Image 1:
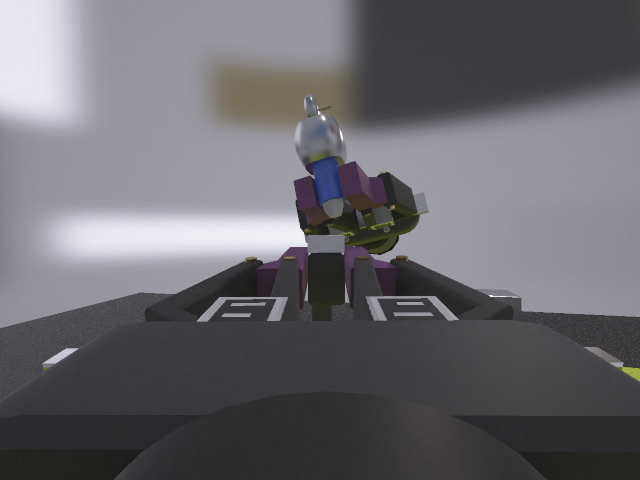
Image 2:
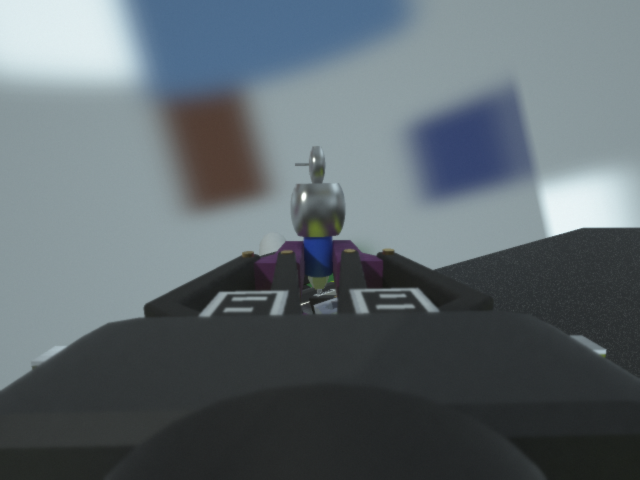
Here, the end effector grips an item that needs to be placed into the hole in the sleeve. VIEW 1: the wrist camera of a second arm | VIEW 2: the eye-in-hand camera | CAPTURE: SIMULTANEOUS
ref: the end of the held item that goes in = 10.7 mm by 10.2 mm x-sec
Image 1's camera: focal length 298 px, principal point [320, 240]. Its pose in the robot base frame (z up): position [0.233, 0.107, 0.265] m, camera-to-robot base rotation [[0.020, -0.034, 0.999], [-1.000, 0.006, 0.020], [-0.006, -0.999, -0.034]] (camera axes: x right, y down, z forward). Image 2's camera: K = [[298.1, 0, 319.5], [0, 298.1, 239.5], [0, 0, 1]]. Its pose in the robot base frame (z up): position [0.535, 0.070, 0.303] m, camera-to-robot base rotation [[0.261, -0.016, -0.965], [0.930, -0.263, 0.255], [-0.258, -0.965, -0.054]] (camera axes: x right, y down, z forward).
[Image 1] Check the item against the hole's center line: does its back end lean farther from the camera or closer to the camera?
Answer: farther

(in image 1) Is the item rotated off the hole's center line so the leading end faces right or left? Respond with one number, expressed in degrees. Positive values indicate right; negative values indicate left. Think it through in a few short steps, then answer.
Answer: Leading end at [336, 215]
50 mm back along its center line: [317, 129]
If it were straight, that would be at [334, 121]
The difference has a component of 17.7 px left
At about 1.86 px/mm, that's 17.7 / 1.86 = 9.5 mm
Its back end leans asin(9.5 / 50) = 11° that way, so its leading end points right
=> +11

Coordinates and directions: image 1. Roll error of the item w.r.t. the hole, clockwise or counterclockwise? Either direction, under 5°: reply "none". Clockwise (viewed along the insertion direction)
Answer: clockwise
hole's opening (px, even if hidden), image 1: [325, 236]
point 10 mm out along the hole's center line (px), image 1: [325, 217]
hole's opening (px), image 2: [334, 304]
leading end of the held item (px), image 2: [318, 287]
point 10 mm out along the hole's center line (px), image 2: [330, 285]
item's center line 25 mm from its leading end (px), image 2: [318, 238]
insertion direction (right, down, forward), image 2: [0.23, 0.96, 0.13]
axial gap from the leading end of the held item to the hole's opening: 10.5 mm
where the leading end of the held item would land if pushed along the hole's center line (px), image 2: [323, 306]
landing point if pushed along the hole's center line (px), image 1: [336, 235]

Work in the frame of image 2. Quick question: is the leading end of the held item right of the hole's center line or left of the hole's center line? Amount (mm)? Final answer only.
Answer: 5.8 mm left

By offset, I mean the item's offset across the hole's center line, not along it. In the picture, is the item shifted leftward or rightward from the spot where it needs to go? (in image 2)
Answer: It's shifted leftward.

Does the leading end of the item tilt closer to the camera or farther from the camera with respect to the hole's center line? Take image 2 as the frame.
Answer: farther

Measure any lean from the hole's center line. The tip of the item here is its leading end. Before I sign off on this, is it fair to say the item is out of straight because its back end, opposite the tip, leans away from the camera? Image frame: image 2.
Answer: No

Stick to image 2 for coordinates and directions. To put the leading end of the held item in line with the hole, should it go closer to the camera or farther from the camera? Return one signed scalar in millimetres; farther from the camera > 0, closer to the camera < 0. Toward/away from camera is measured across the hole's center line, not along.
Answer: -1.1
